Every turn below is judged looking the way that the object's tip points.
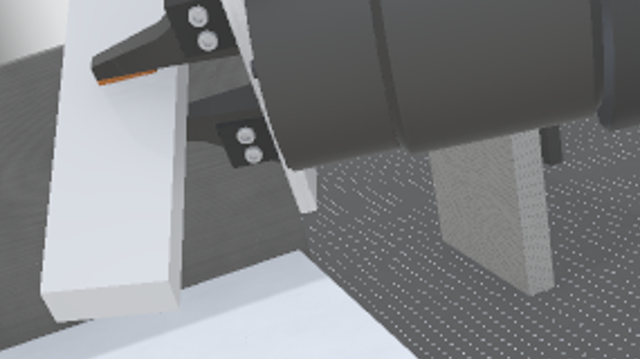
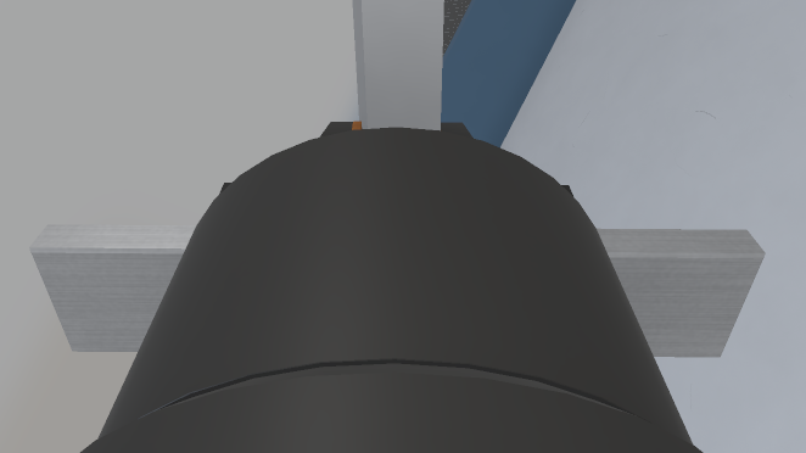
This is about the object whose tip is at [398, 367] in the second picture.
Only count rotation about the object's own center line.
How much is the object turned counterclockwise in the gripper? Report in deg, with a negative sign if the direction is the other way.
+7
